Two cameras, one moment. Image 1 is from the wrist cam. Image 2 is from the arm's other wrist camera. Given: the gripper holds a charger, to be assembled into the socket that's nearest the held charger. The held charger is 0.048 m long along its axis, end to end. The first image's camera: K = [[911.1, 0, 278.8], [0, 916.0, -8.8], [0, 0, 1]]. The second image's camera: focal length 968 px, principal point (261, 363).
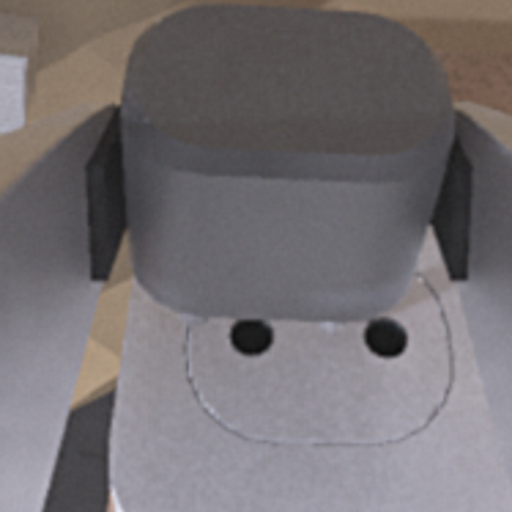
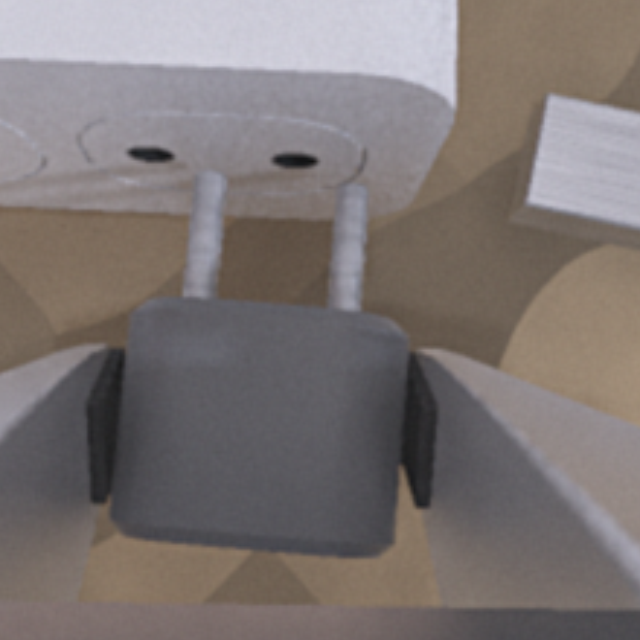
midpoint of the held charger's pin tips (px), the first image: (263, 317)
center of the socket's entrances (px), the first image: (318, 336)
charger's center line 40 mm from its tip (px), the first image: (284, 123)
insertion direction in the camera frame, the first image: [-0.03, 0.77, 0.64]
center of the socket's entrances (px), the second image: (222, 157)
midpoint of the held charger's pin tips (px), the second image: (282, 180)
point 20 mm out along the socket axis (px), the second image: (215, 307)
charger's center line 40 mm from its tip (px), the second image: (256, 482)
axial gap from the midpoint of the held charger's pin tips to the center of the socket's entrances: 2 mm
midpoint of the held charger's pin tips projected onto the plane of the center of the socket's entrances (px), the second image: (282, 164)
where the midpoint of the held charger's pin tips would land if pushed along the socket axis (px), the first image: (262, 325)
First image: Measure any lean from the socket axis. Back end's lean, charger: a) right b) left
a
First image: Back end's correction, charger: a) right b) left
b
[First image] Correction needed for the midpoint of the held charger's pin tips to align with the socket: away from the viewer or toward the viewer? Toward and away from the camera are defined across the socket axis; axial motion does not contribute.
toward
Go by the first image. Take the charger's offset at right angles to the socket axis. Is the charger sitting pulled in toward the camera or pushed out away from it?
Pushed out away from the camera, 1 mm.
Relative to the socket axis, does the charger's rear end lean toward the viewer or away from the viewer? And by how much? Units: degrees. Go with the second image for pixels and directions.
0°
